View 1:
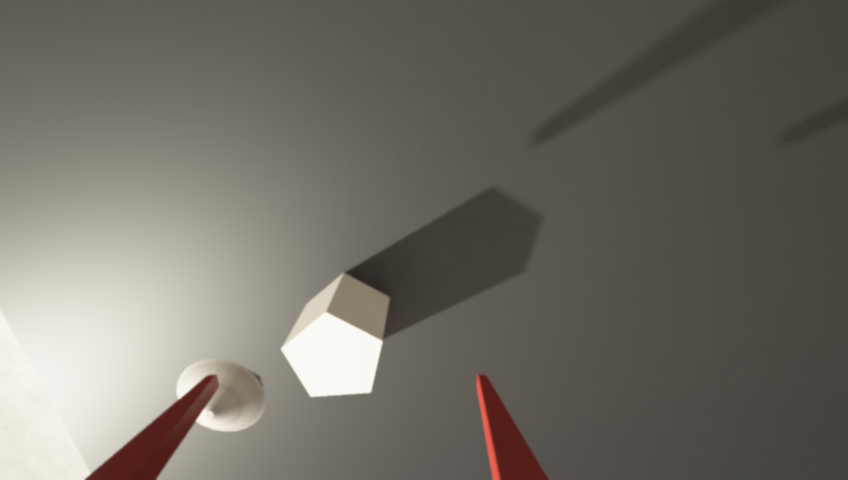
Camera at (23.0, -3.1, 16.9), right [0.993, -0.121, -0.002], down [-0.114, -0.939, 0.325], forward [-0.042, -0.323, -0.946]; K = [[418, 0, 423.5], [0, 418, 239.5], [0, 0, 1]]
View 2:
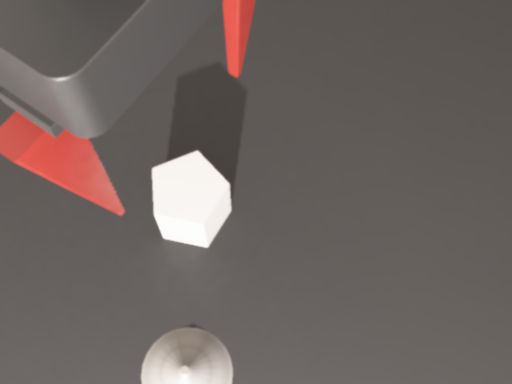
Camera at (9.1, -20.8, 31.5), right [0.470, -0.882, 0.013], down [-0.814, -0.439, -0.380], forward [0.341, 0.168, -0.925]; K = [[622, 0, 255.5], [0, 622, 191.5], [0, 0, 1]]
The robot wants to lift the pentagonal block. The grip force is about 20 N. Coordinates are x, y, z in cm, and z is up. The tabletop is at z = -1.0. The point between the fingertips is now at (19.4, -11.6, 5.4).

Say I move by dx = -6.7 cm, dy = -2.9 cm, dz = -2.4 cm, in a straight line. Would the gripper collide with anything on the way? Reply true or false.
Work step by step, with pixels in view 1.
Path of the gripper's tip: (347, 380) to (210, 417)
Height above the table: 6.4 cm to 4.0 cm
Nothing is in the way.
Answer: false
